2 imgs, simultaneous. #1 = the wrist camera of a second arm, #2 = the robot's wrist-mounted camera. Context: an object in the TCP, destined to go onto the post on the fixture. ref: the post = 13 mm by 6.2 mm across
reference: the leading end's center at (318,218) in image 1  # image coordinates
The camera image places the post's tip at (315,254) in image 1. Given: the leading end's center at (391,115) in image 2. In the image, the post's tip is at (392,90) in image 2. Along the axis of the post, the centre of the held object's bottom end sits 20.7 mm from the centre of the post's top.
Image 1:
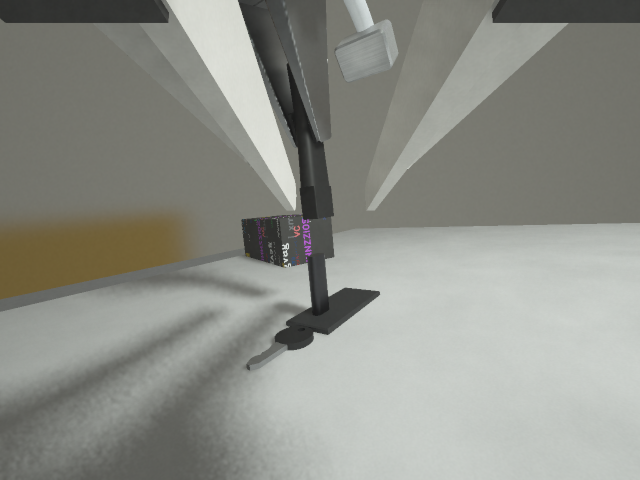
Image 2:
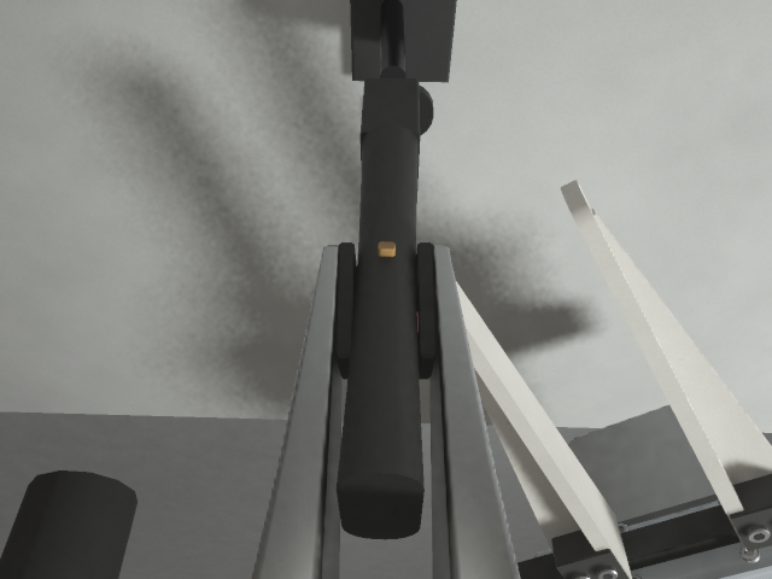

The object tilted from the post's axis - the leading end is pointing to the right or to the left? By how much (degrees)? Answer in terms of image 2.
right, 1.3°
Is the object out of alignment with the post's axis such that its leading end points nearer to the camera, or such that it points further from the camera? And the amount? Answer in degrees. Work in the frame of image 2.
nearer, 0.3°
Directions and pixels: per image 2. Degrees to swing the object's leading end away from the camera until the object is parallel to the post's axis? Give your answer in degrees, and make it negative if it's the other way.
0.3
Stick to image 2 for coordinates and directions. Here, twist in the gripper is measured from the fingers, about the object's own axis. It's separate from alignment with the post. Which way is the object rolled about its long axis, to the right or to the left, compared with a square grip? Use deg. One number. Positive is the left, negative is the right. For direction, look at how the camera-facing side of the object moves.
0.0
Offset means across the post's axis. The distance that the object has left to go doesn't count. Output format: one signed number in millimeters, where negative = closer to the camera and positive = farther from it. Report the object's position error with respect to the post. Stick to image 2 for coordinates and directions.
-7
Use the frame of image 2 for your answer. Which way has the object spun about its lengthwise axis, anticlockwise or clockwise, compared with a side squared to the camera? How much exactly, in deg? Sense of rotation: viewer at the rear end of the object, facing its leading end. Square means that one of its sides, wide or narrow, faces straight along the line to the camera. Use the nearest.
anticlockwise, 1.0°
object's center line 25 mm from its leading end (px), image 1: (314,175)
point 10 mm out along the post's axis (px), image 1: (314,237)
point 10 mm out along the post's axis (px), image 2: (392,115)
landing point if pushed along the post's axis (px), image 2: (391,63)
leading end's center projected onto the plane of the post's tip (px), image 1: (322,252)
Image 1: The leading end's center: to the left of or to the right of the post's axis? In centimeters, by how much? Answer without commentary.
right, 0.4 cm
